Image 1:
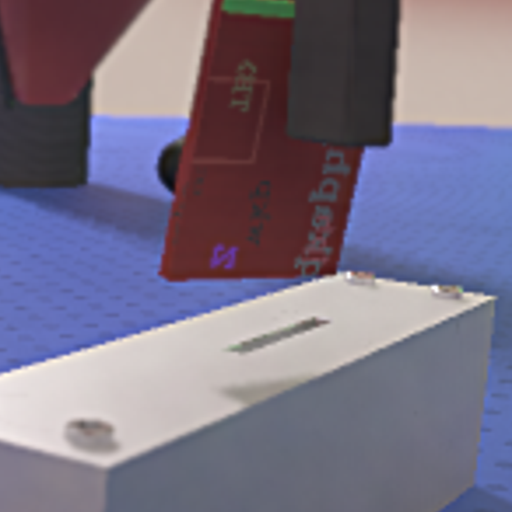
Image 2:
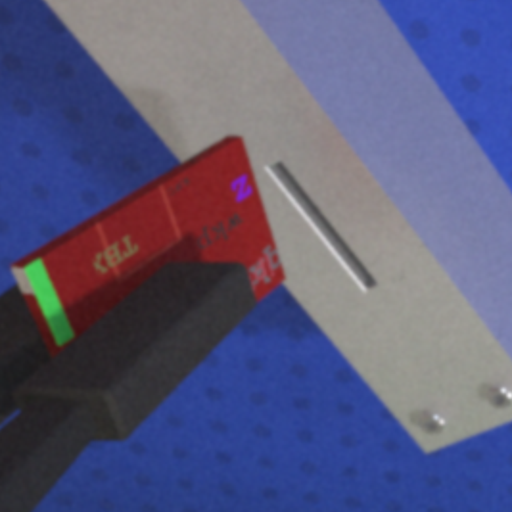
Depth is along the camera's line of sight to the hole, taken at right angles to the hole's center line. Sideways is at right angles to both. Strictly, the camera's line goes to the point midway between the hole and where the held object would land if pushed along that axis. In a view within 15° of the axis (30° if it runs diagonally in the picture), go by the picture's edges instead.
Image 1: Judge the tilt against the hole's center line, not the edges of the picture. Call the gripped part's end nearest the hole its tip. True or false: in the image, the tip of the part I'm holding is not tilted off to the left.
False

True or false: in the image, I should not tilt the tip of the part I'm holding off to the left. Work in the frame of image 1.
True

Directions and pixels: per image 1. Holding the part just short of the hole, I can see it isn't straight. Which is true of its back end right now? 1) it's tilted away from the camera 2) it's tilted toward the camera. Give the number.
2

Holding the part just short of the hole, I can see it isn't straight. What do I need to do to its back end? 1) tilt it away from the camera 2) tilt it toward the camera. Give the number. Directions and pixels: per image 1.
1

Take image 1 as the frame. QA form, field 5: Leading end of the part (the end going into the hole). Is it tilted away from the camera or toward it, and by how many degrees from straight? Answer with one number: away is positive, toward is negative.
7°

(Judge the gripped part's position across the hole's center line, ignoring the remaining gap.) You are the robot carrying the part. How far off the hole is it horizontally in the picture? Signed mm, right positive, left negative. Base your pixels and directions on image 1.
-4.3 mm

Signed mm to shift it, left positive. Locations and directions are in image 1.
-4.3 mm

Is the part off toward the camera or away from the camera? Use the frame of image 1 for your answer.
toward the camera
